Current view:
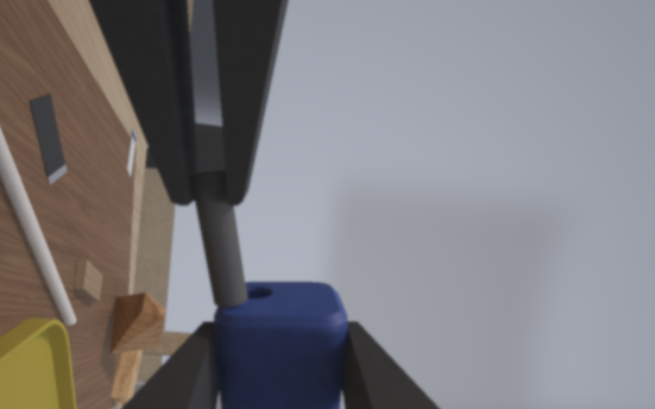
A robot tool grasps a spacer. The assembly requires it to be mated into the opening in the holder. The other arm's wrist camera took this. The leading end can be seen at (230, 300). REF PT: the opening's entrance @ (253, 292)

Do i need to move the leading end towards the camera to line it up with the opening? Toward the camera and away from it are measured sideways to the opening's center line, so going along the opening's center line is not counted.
No
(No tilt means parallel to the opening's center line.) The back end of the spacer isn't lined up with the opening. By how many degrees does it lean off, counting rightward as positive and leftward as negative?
-6°
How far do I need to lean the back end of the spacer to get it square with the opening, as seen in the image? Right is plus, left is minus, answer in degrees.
6°
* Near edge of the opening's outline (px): (254, 298)
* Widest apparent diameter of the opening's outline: 33 px
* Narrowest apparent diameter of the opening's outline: 11 px
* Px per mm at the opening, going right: 3.8
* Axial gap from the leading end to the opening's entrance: 0.9 mm
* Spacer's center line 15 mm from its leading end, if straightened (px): (227, 238)
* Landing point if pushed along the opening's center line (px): (230, 304)
